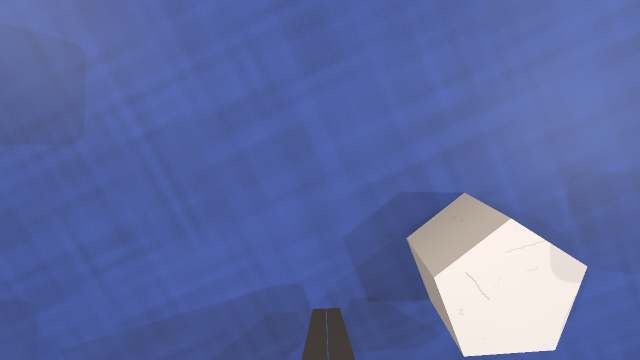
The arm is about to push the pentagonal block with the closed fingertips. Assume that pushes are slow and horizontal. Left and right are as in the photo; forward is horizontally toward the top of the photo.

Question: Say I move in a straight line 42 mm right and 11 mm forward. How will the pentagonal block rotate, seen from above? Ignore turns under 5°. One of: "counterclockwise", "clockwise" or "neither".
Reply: counterclockwise

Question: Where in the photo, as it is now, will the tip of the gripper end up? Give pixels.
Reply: (481, 288)
